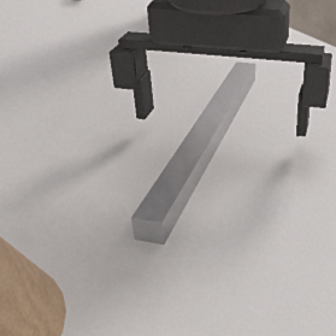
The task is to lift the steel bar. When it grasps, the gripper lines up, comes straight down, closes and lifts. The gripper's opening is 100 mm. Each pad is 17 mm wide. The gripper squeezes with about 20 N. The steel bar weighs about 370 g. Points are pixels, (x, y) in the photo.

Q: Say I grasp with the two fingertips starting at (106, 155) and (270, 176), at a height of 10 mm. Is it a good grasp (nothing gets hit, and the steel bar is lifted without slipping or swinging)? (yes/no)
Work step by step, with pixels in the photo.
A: Way in: clear.
The fingers overlap it by 4 mm from their tips.
Width at the pads: 16 mm
Once gripped, the pads press on it head-on.
Weight: about 370 g
Center of mass: (209, 131), 46 mm horizontally from the middle of where it's gripped
The pads can hold that.
Answer: yes
